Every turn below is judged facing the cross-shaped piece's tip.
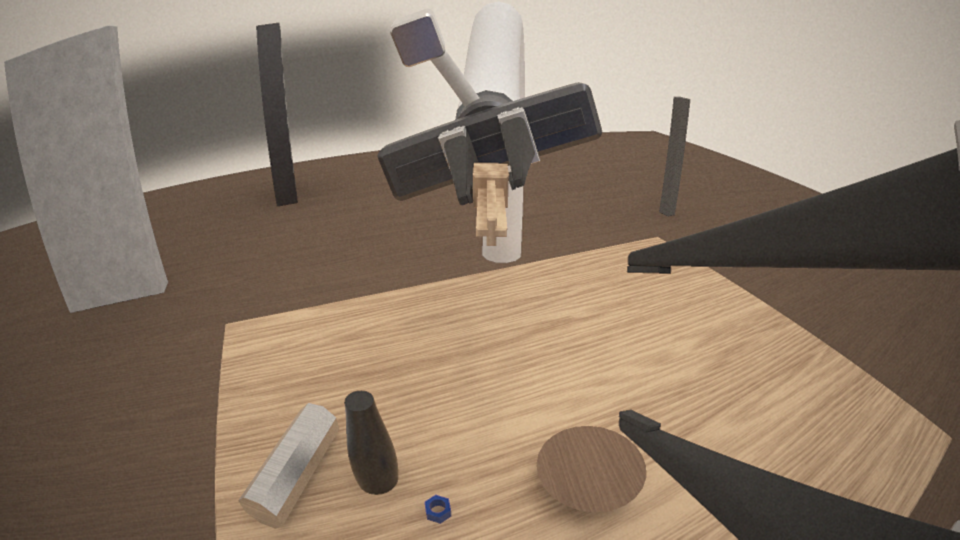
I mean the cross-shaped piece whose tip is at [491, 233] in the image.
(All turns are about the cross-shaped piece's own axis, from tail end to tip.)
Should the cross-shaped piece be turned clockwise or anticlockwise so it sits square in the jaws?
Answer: Anticlockwise
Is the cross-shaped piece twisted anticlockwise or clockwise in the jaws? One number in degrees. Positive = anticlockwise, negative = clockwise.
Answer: -18.8
